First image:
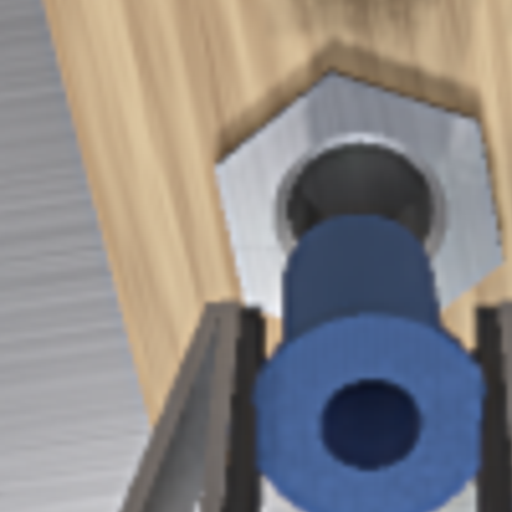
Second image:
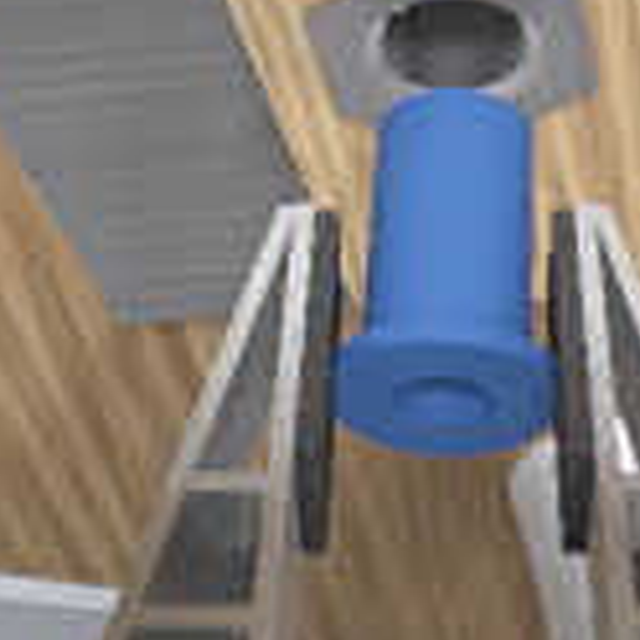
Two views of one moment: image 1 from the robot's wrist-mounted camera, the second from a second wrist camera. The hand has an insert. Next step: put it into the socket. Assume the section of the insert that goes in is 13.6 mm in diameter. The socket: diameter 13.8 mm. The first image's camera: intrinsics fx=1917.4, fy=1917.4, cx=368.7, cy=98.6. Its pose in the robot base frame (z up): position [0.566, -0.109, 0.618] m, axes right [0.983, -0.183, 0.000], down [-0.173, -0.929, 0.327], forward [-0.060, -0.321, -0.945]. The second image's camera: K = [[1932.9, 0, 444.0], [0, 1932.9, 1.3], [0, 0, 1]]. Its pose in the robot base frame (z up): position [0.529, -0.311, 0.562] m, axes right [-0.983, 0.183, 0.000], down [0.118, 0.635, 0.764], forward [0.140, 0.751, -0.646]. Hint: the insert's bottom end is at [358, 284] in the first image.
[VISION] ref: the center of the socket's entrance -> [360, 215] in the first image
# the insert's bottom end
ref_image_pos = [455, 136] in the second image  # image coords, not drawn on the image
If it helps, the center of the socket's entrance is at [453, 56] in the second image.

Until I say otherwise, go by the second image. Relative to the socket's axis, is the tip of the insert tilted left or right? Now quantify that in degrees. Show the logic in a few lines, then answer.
Tip at [455, 136]
20 mm back along its center line: [445, 340]
If it were straight, that would be at [456, 340]
The difference has a component of 10.8 px left
At about 12.65 px/mm, that's 10.8 / 12.65 = 0.9 mm
Its back end leans asin(0.9 / 20) = 3° that way, so its tip points right
Final answer: 3° right
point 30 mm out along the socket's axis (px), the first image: [358, 363]
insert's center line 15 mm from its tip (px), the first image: [365, 362]
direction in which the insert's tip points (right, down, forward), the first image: [-0.04, -0.33, 0.94]
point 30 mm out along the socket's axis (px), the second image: [454, 349]
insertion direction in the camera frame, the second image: [0.00, -0.76, 0.65]
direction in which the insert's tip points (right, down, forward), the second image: [0.04, -0.76, 0.64]
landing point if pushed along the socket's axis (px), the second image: [455, 40]
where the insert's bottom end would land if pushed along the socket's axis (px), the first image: [358, 237]
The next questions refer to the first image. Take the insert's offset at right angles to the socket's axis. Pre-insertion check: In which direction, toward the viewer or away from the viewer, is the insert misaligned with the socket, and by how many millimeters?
Away from the viewer, 2.2 mm
